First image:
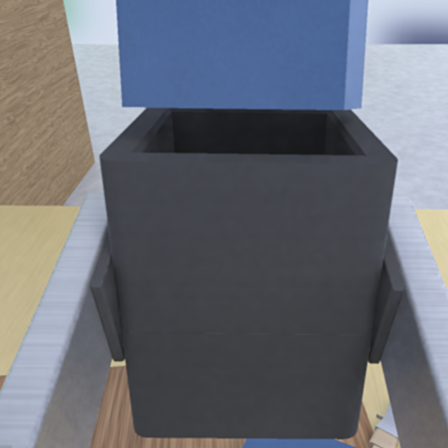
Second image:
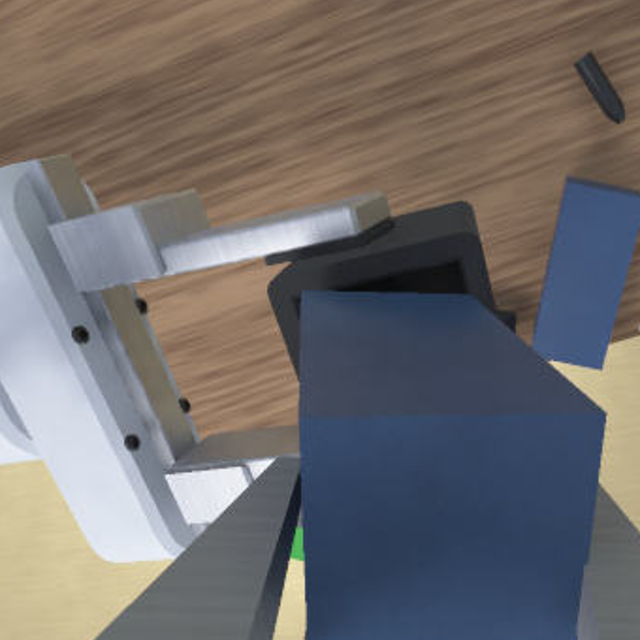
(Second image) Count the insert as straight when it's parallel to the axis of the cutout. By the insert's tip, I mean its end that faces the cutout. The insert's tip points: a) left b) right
a
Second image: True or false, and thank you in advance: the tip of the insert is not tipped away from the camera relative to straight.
False
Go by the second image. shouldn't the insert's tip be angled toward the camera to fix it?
yes
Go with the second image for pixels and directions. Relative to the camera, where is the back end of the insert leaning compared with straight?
Toward the camera
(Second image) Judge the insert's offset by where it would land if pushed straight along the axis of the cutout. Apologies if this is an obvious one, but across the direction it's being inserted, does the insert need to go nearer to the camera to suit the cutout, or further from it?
nearer
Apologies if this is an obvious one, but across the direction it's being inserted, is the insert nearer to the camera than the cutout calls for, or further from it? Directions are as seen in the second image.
further
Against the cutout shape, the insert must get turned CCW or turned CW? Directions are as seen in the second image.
CCW
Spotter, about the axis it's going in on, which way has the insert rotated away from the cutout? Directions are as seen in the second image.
Clockwise
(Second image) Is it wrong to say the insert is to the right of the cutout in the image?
Yes
